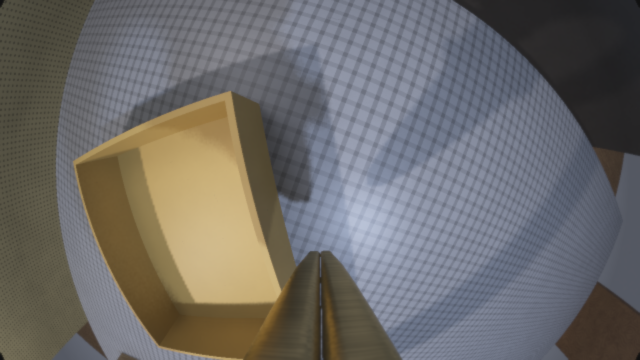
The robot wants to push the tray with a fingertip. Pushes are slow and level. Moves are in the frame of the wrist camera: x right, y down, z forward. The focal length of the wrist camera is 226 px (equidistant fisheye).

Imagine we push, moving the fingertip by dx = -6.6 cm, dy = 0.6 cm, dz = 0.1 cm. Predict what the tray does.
It slides along with almost no turn.
